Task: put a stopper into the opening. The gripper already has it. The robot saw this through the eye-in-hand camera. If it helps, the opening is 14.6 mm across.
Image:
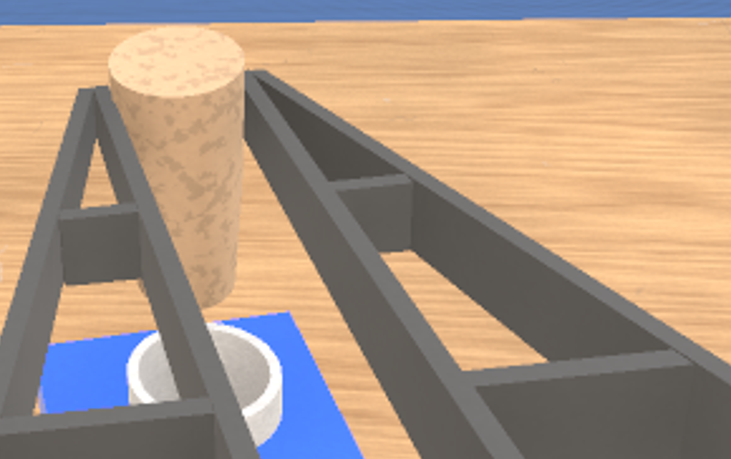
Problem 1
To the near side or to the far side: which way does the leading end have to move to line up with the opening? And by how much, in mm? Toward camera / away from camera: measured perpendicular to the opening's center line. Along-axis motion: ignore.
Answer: Near side, 14.4 mm

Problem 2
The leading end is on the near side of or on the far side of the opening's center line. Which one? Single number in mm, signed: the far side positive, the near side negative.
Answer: 14.4

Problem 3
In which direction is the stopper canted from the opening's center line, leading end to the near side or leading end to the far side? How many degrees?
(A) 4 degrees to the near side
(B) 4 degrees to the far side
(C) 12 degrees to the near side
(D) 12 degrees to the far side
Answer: B

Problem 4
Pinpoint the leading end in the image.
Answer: (185, 278)

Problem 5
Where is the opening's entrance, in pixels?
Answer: (203, 370)

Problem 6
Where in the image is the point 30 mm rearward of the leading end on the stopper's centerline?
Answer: (176, 69)

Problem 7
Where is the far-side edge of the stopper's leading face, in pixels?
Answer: (184, 247)

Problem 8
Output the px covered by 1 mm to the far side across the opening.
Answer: 6.0

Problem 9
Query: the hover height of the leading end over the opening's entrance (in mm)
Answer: 2.0 mm

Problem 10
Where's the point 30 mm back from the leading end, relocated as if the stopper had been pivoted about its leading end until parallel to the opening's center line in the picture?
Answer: (177, 59)

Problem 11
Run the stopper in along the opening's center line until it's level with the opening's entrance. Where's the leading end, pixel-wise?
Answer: (186, 291)

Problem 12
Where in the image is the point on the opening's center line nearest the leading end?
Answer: (203, 356)
